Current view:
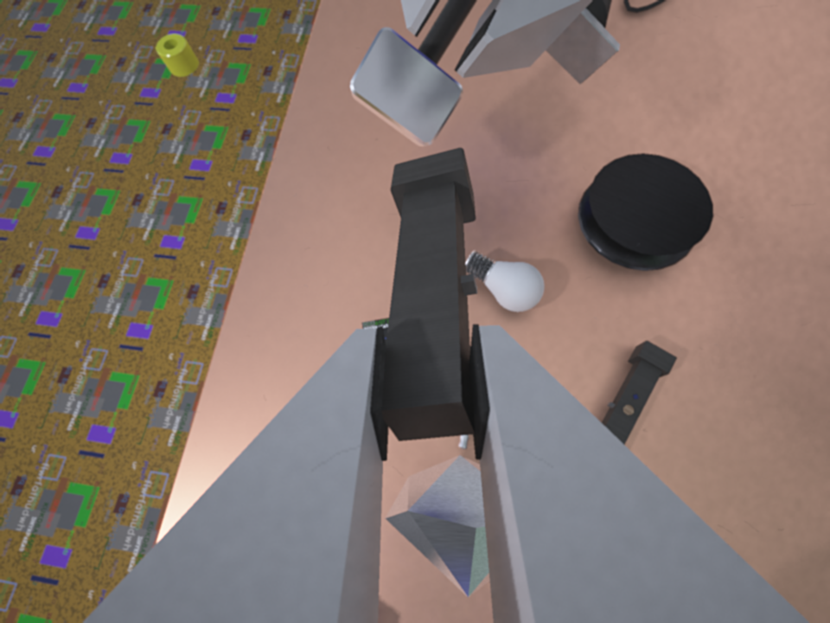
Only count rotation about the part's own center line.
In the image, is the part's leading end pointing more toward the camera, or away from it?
away
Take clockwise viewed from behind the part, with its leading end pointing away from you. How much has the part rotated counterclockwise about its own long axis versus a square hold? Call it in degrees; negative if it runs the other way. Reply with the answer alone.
14
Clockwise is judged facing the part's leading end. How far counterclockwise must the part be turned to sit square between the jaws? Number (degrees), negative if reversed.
14
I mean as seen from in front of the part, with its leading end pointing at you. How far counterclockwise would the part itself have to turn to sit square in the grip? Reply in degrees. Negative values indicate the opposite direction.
14
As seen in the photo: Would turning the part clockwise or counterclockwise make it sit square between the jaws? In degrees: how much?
clockwise, 14 degrees
